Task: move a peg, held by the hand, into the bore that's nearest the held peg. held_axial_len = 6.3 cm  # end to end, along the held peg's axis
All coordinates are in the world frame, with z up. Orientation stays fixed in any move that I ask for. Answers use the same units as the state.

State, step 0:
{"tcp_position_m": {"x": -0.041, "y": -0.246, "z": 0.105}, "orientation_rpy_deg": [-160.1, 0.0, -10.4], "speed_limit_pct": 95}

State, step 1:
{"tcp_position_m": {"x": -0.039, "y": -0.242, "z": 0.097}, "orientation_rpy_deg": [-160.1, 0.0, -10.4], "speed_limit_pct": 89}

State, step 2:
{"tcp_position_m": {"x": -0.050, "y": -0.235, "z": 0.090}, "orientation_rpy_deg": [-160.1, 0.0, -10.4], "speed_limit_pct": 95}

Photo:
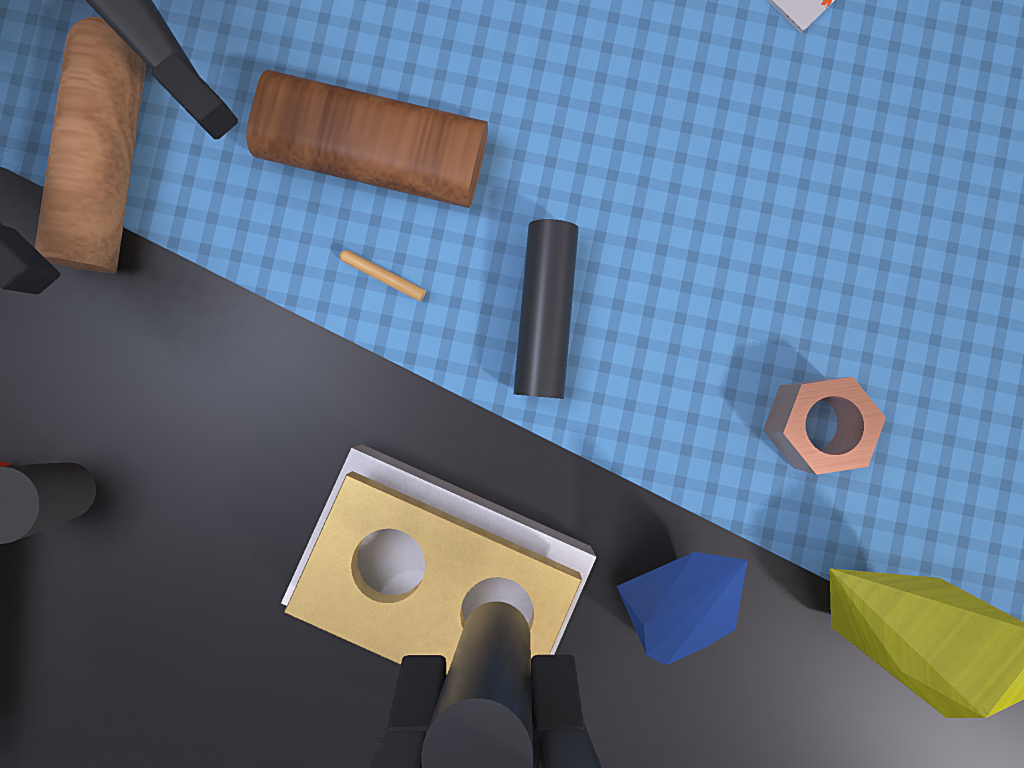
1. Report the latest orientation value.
[-160.1, 0.0, -10.4]
